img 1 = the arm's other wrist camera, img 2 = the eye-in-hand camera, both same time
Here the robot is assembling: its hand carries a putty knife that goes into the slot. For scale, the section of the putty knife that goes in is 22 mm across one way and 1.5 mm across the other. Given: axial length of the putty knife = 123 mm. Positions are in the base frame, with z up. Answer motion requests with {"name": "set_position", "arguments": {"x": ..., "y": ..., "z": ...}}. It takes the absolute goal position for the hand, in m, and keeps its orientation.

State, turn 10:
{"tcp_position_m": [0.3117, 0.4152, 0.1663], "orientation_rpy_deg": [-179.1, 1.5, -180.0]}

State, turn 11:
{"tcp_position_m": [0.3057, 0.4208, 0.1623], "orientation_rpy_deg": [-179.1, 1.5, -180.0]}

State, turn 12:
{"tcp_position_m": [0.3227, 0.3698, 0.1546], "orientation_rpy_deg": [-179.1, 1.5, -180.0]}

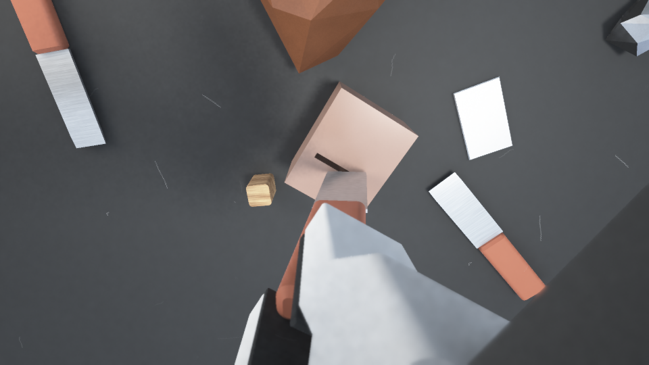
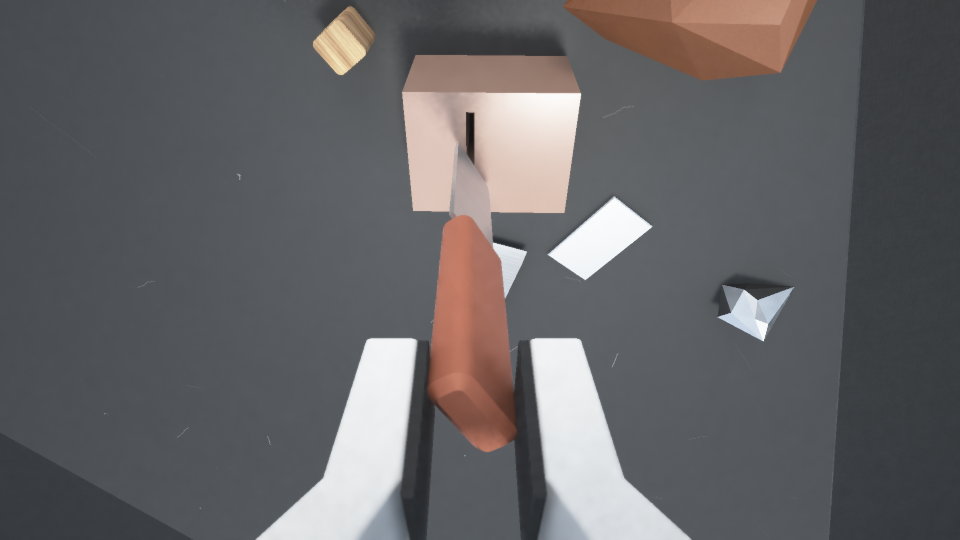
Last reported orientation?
[-179.1, 1.5, -180.0]
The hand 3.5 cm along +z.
{"name": "set_position", "arguments": {"x": 0.3227, "y": 0.3698, "z": 0.1896}}
